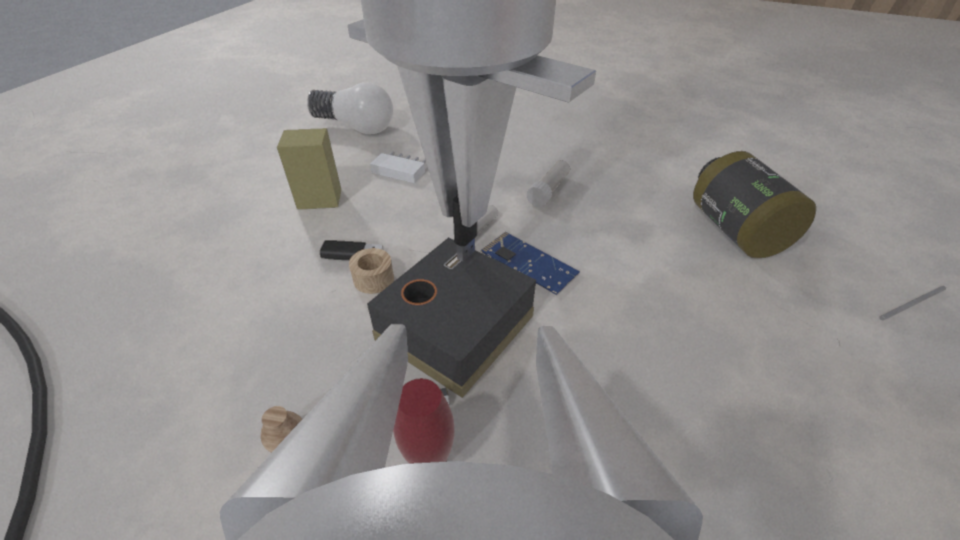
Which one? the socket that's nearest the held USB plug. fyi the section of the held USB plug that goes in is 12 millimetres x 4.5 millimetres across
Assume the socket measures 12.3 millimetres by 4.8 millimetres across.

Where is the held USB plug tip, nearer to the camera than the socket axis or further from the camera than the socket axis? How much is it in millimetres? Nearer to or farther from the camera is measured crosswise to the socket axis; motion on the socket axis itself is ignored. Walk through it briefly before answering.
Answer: Leading end at [466, 254], socket at [454, 260]
Gap along the axis ≈ 3.7 mm
Pushed straight in, it lands at [466, 259]
Its miss has a component of 1.0 px further from the camera
Scale that way ≈ 1.15 px/mm
Offset = 1.0 / 1.15 = 0.9 mm
=> 0.9 mm further
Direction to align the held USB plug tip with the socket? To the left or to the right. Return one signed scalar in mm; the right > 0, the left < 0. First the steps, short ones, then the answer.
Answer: Leading end at [466, 254], socket at [454, 260]
Gap along the axis ≈ 3.7 mm
Pushed straight in, it lands at [466, 259]
Its miss has a component of 11.7 px to the right
Scale that way ≈ 1.72 px/mm
Offset = 11.7 / 1.72 = 6.8 mm
=> -6.8
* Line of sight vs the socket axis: 48°
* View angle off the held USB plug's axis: 48°
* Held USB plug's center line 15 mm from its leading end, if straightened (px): [465, 234]
